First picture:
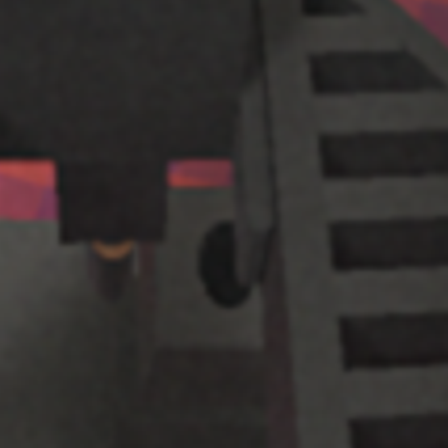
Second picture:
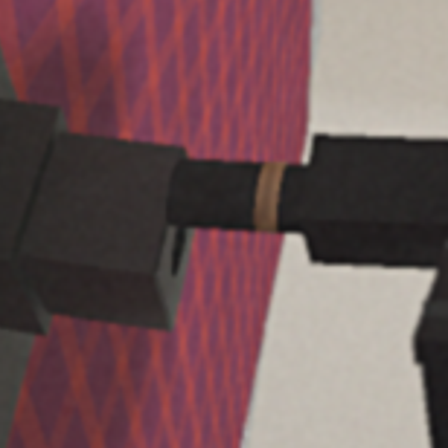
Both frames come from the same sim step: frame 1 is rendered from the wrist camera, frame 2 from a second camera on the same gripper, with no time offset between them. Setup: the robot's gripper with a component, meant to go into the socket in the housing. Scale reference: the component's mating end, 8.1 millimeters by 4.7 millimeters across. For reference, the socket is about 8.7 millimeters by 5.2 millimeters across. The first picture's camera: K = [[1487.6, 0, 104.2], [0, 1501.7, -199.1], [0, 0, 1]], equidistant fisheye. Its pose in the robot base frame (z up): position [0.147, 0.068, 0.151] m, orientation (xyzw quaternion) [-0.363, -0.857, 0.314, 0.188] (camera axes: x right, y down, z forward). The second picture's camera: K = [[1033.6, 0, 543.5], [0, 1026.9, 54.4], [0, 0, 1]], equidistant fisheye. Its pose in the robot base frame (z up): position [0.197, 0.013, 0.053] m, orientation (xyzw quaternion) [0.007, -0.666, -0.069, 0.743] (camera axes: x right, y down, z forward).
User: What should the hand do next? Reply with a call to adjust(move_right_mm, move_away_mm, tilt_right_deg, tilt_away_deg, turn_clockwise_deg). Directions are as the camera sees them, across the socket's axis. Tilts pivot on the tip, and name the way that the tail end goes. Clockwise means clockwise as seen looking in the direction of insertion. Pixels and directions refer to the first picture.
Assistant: adjust(10.0, 3.7, 6, 2, 0)

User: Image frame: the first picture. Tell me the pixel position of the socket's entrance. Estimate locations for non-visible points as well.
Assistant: [226, 263]

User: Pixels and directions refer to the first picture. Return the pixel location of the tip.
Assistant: [112, 261]

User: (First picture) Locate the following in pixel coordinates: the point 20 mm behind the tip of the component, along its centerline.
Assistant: [111, 153]

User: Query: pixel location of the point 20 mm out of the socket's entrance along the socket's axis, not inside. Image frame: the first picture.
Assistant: [267, 158]

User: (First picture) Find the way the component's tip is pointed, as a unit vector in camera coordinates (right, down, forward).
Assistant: [0.01, 0.68, 0.73]

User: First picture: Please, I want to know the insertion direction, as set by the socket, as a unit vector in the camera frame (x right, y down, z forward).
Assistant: [-0.09, 0.67, 0.73]

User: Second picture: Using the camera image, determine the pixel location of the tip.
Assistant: [175, 191]

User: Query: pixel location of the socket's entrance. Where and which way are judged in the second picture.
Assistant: [180, 240]

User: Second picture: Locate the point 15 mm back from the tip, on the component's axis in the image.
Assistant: [317, 199]

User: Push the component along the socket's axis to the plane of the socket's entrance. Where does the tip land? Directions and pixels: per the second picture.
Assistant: [165, 190]

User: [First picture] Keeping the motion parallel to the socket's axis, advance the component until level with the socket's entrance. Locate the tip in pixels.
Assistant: [111, 266]
